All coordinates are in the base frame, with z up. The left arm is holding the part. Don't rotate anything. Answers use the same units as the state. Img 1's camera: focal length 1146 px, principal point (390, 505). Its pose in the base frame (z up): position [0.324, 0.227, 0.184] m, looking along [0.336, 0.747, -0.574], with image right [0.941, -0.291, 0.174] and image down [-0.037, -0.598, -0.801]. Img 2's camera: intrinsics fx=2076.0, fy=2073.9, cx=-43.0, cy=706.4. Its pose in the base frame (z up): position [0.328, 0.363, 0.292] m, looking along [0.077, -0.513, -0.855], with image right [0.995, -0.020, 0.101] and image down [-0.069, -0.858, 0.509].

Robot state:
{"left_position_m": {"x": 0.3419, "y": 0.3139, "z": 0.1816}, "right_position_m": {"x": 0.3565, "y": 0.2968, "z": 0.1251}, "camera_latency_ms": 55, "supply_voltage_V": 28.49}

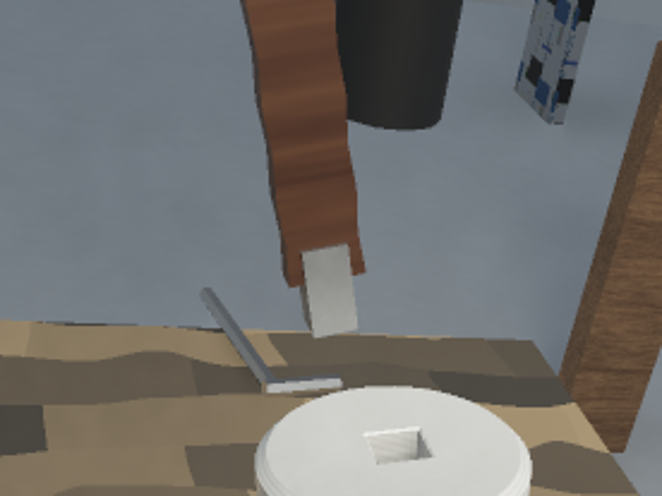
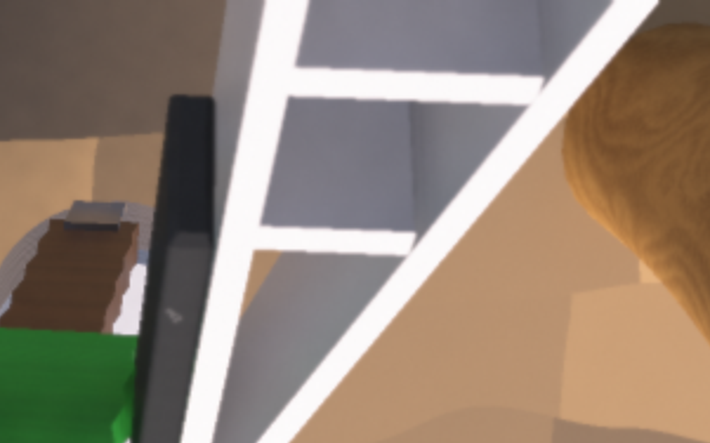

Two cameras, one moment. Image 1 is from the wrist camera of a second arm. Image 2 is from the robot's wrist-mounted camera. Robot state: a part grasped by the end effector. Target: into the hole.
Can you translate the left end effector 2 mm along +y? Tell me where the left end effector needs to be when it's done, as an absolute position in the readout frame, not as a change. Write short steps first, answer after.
Now at {"x": 0.3419, "y": 0.3139, "z": 0.1816}
Move by {"x": 0.0000, "y": 0.0020, "z": 0.0000}
x: 0.3419 + 0.0000 = 0.3419
y: 0.3139 + 0.0020 = 0.3159
z: 0.1816 + 0.0000 = 0.1816
Final answer: {"x": 0.3419, "y": 0.3159, "z": 0.1816}
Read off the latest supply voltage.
28.49 V
